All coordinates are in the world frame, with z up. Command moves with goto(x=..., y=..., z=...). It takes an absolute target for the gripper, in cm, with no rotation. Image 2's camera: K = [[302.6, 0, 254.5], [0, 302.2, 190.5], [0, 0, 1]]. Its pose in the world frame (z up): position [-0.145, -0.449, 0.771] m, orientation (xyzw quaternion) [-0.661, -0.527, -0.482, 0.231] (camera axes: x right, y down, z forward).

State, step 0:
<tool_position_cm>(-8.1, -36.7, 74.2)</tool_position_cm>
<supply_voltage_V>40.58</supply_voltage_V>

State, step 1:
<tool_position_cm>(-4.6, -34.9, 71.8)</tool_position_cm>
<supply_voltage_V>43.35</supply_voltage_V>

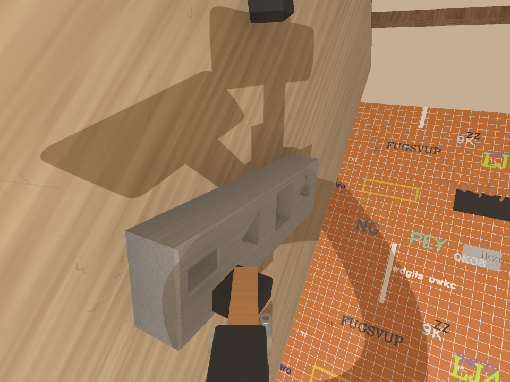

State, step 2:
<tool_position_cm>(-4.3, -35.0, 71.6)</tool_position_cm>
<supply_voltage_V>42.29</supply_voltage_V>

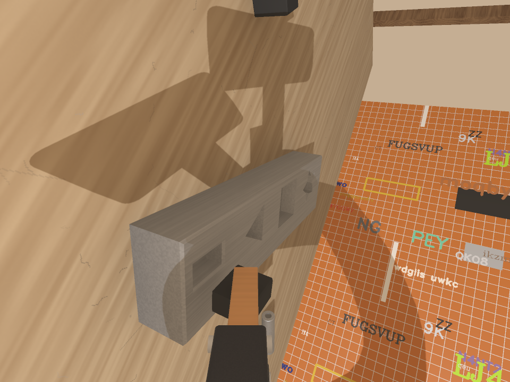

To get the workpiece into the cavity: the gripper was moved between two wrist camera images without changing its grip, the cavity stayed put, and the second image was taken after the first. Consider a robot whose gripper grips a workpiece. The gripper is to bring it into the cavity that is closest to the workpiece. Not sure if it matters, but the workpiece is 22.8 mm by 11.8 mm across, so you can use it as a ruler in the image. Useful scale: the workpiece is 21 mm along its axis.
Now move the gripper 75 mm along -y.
goto(x=-4.3, y=-42.5, z=71.6)
